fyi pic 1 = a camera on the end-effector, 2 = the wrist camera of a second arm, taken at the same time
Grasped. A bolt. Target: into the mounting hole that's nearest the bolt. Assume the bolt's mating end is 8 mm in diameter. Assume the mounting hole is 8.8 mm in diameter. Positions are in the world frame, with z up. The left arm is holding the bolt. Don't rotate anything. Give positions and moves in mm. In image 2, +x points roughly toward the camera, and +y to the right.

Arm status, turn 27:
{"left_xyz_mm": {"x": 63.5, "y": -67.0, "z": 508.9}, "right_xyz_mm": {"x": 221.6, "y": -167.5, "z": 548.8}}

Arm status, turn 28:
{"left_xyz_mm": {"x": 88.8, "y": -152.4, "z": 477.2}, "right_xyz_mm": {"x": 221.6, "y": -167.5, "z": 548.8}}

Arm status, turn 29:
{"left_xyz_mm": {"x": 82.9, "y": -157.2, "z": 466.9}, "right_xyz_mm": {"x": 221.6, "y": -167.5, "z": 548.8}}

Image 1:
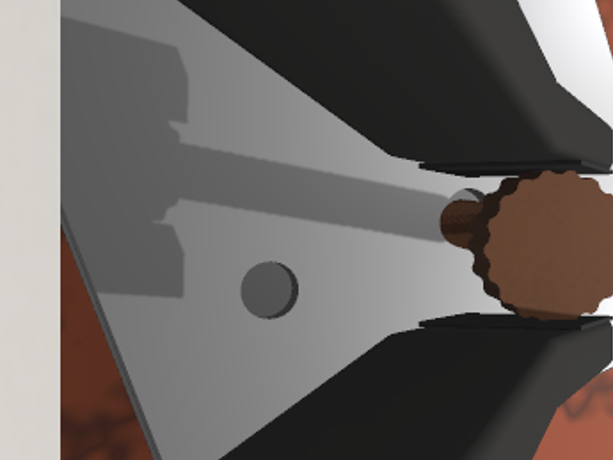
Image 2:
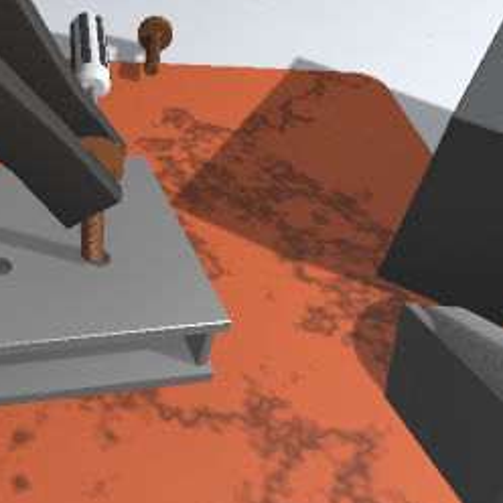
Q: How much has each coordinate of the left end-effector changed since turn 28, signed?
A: {"x": -5.9, "y": -4.8, "z": -10.3}

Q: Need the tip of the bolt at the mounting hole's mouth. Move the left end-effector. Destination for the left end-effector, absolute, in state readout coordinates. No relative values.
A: {"x": 81.5, "y": -154.9, "z": 464.5}
